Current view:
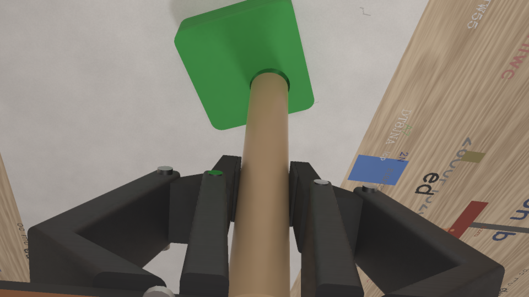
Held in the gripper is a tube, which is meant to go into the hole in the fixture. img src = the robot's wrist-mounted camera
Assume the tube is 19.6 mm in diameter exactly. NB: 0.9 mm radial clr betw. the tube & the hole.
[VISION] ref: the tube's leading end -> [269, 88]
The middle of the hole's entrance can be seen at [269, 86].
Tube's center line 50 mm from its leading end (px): [265, 154]
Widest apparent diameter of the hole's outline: 40 px
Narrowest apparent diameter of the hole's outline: 35 px
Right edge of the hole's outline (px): [289, 85]
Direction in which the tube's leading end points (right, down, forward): [0.04, -0.68, 0.73]
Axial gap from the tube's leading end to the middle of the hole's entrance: 2.1 mm
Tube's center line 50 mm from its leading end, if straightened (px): [273, 148]
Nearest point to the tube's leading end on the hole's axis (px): [270, 88]
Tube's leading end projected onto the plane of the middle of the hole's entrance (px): [269, 86]
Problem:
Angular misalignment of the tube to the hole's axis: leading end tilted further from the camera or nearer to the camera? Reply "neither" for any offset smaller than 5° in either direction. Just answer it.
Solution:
neither
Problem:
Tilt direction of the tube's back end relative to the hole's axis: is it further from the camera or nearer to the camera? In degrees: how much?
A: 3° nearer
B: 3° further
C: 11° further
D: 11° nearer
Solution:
B
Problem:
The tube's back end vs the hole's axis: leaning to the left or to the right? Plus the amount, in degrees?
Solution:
Left, 4°
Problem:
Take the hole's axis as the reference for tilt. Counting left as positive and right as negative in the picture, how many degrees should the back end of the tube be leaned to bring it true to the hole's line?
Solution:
-4°
